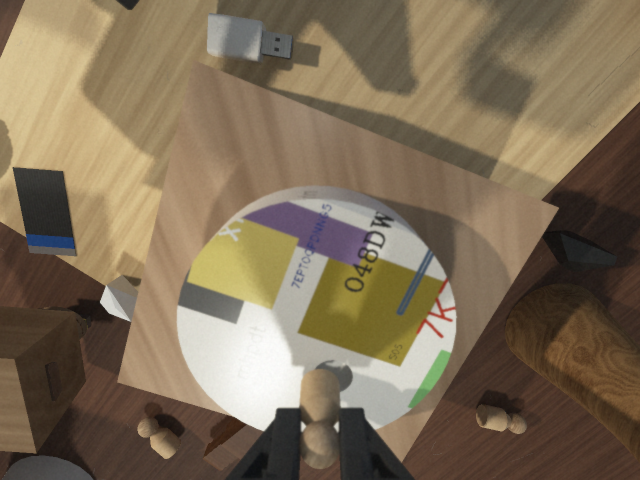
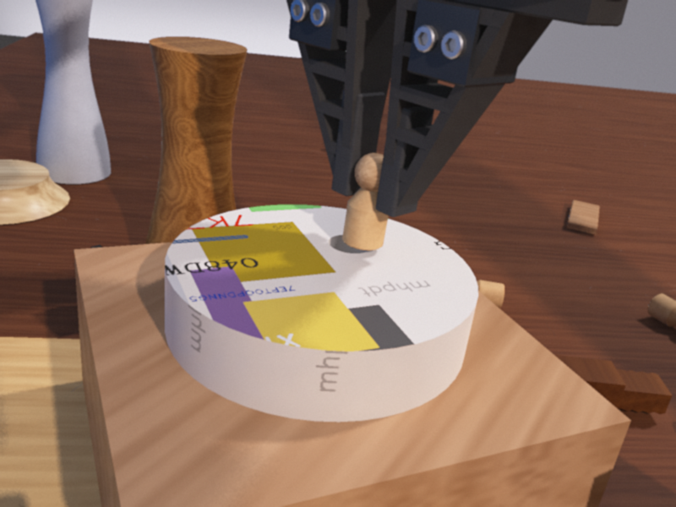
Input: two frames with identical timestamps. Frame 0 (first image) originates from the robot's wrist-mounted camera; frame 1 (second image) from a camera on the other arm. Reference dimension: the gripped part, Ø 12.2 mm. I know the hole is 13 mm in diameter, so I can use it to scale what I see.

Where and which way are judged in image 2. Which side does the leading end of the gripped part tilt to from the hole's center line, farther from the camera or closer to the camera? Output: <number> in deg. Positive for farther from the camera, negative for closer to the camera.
-2.3

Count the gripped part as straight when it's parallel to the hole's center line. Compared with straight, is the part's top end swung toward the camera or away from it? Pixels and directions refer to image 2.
The top end is swung away from the camera.

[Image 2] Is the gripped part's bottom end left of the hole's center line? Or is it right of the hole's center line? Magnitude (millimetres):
4 mm right

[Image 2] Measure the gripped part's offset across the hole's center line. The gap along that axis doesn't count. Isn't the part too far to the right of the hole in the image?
Yes

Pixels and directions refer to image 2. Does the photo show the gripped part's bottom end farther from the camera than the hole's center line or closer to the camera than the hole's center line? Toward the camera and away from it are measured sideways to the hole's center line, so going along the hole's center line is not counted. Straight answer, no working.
closer

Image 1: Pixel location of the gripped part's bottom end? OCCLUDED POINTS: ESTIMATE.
x=320, y=383

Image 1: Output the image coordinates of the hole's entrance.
x=332, y=377

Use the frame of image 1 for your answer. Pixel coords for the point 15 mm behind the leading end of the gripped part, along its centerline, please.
x=319, y=423

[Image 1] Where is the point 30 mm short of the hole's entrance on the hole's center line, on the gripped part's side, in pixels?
x=335, y=462

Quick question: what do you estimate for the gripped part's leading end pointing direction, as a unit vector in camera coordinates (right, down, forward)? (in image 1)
[0.00, -0.37, 0.93]

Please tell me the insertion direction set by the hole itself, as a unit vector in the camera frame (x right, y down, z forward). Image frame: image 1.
[0.01, -0.33, 0.95]

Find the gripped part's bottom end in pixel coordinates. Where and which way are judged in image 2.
x=362, y=242

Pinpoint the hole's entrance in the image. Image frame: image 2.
x=350, y=243

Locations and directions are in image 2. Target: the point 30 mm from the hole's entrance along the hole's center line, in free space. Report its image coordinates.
x=362, y=146

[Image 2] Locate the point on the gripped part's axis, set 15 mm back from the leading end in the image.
x=370, y=194

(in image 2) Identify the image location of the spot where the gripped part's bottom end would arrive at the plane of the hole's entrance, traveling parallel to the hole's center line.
x=361, y=248

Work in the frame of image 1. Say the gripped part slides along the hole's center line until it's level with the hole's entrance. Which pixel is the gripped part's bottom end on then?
x=320, y=378

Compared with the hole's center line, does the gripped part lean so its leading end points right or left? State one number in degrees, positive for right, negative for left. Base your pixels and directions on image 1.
-0.4
